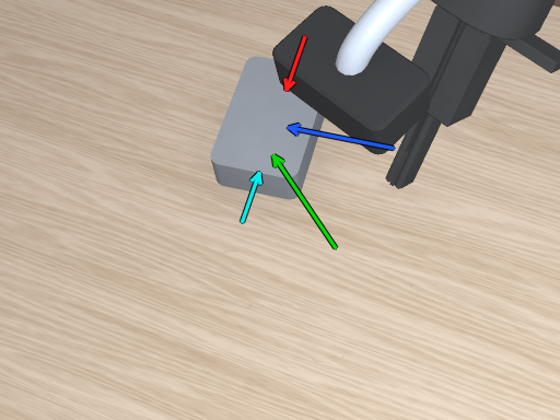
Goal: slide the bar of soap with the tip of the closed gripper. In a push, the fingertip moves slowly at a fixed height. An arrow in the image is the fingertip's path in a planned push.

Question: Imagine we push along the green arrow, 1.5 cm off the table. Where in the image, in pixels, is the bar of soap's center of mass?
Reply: (272, 126)

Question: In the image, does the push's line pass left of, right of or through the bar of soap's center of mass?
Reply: Left of it

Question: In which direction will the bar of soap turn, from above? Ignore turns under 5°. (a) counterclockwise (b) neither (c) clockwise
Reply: c
